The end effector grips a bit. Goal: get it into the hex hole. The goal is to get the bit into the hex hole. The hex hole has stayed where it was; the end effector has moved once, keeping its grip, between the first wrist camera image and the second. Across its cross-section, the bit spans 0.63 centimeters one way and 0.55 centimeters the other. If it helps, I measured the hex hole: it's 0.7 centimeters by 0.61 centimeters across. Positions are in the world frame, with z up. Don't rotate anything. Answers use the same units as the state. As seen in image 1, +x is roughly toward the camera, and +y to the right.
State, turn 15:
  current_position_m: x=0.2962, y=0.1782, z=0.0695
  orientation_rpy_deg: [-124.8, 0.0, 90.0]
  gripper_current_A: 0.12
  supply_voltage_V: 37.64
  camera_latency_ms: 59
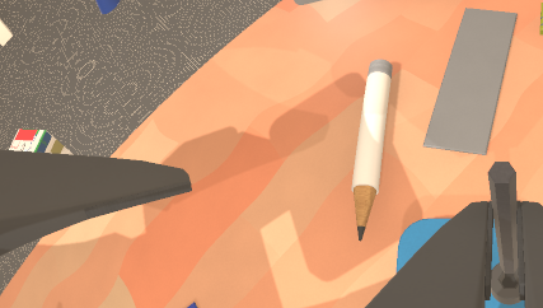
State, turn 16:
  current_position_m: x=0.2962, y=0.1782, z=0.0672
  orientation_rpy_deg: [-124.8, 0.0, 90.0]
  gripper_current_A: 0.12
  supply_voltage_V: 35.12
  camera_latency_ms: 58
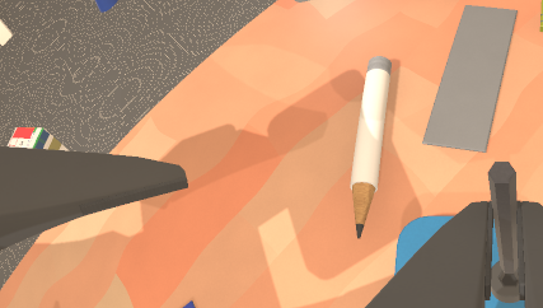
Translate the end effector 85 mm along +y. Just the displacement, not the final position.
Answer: x=0.0000, y=0.0850, z=0.0000
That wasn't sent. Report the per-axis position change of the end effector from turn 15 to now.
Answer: x=0.0000, y=0.0000, z=-0.0023
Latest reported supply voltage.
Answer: 35.12 V
